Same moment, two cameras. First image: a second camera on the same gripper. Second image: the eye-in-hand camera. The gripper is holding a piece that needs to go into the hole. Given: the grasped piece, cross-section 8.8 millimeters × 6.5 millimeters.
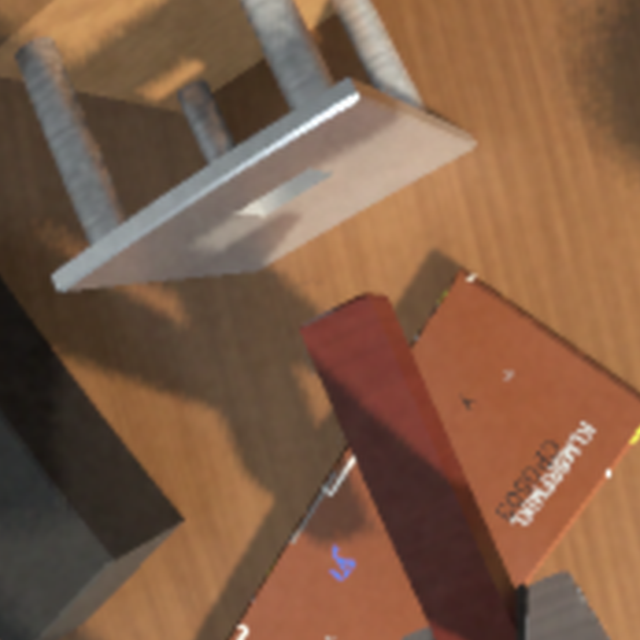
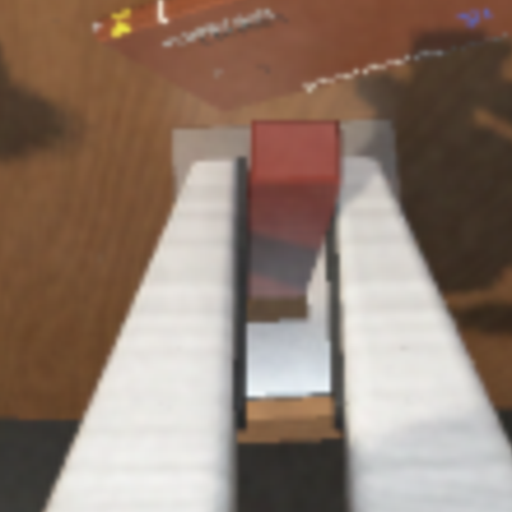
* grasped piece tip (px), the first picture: x=342, y=307
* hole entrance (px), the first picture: x=285, y=193
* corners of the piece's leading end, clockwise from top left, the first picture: x=303, y=322, x=364, y=292, x=380, y=293, x=321, y=321
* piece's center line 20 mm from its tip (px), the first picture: x=414, y=475
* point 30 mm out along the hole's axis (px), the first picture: x=404, y=435
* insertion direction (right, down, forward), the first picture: [-0.44, -0.89, -0.08]
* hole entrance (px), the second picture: x=277, y=298
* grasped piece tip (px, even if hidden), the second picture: x=276, y=276
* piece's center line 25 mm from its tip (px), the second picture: x=281, y=241
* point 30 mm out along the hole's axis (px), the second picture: x=274, y=251
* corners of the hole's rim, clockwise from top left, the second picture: x=245, y=277, x=306, y=274, x=309, y=320, x=247, y=323
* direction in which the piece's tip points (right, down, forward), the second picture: [-0.05, 0.40, 0.92]
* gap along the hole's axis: 14 mm
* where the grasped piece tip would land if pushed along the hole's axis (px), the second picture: x=277, y=296
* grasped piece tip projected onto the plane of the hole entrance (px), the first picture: x=286, y=193
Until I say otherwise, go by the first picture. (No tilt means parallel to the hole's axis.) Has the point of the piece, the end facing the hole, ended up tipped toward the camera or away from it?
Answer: Away from it
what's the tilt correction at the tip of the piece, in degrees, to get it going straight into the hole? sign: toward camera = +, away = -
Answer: +2°
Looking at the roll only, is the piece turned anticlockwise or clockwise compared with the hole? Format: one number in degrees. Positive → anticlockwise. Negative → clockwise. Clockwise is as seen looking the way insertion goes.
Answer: -2
